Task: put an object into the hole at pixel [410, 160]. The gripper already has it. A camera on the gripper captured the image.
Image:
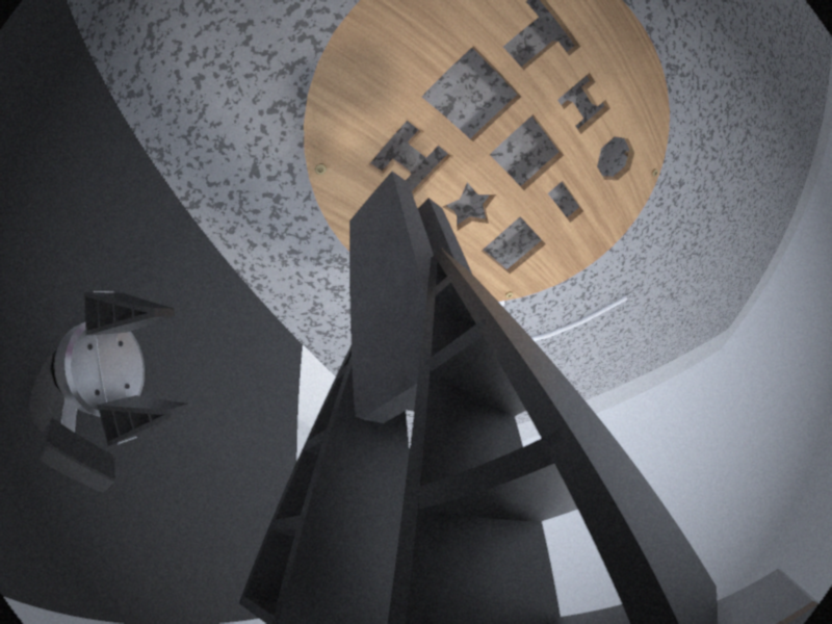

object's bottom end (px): (396, 212)

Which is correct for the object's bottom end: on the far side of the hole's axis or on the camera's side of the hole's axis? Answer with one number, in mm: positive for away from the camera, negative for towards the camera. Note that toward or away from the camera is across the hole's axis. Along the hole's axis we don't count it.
12.4
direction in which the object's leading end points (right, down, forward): [-0.16, -0.74, 0.66]
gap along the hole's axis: 31.6 mm

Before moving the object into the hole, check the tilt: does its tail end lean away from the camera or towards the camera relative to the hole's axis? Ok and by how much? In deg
away, 0.7°
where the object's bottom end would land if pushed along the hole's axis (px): (390, 186)
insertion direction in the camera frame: [-0.14, -0.73, 0.66]
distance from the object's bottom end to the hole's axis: 19.2 mm
